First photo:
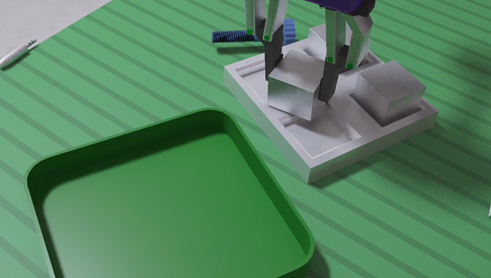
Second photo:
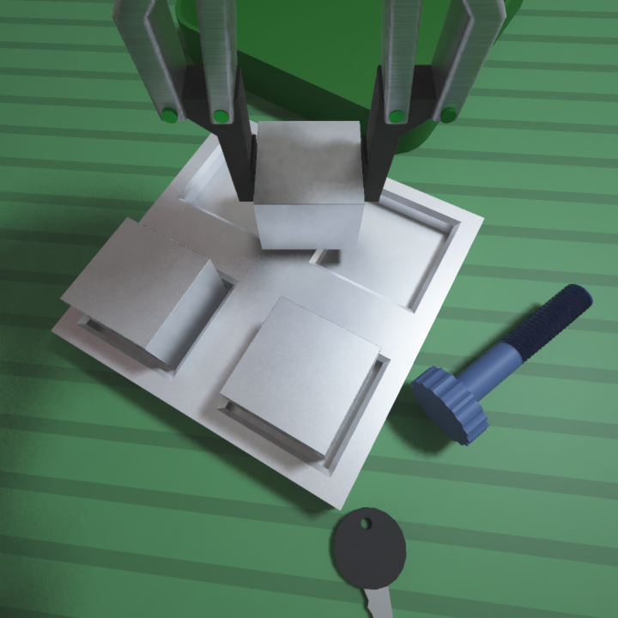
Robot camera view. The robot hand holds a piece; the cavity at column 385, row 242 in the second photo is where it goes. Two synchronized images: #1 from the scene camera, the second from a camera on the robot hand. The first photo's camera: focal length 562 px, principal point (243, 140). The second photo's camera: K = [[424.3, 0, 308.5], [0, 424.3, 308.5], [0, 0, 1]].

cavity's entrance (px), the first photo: (272, 77)
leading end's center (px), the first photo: (299, 98)
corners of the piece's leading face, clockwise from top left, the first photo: (288, 77), (330, 92), (310, 121), (267, 104)
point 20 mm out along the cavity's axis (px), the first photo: (274, 58)
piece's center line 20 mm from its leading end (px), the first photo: (300, 79)
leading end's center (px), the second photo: (309, 210)
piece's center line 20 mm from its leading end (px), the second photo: (309, 179)
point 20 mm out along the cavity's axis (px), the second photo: (392, 214)
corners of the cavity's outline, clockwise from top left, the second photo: (363, 184), (455, 223), (411, 307), (315, 260)
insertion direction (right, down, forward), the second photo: [0.04, 0.37, 0.93]
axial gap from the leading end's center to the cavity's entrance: 3 mm
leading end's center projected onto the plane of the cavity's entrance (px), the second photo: (309, 214)
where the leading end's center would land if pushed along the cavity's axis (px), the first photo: (298, 100)
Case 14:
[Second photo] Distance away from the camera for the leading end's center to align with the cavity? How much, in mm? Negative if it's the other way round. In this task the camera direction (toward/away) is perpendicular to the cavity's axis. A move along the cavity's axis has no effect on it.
-11
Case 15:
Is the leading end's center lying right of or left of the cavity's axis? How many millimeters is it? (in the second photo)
33 mm left
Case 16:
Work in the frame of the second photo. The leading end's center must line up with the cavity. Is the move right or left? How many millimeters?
33 mm right
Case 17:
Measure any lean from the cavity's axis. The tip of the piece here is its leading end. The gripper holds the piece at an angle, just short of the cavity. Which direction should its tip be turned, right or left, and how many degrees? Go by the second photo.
Right, 2 degrees
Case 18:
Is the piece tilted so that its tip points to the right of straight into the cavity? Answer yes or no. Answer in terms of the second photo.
no
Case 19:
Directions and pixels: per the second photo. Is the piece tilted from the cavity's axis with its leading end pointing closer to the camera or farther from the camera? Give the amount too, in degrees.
1° closer
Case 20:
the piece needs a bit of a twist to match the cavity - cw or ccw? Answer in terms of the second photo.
cw
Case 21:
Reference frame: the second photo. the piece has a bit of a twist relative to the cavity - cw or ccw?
ccw
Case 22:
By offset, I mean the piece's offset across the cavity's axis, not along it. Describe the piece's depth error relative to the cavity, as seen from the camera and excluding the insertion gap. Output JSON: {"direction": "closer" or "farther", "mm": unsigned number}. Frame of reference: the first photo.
{"direction": "closer", "mm": 25}
